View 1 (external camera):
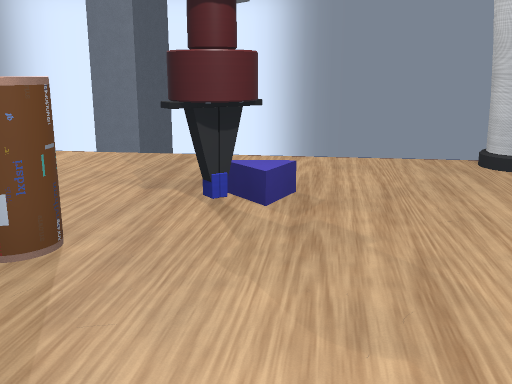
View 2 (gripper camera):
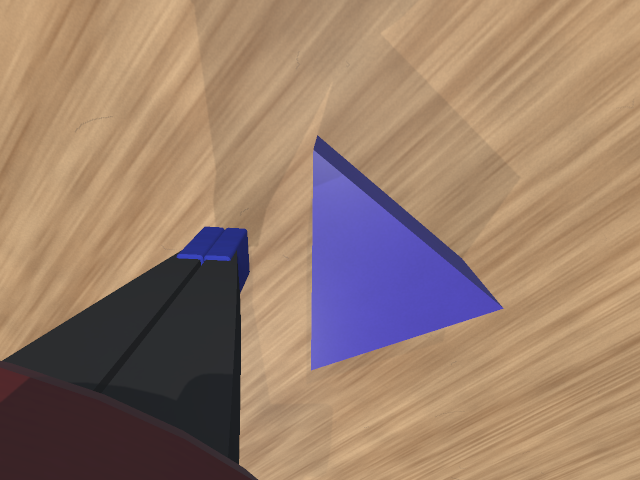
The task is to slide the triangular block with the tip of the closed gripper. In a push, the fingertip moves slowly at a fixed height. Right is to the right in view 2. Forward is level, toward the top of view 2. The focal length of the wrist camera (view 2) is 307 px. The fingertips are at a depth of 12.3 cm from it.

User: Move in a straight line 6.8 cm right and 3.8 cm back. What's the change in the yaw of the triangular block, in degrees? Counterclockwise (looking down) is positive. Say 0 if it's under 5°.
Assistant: 49

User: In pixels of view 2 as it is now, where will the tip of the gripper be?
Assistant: (389, 327)

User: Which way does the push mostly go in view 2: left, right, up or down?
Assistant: right
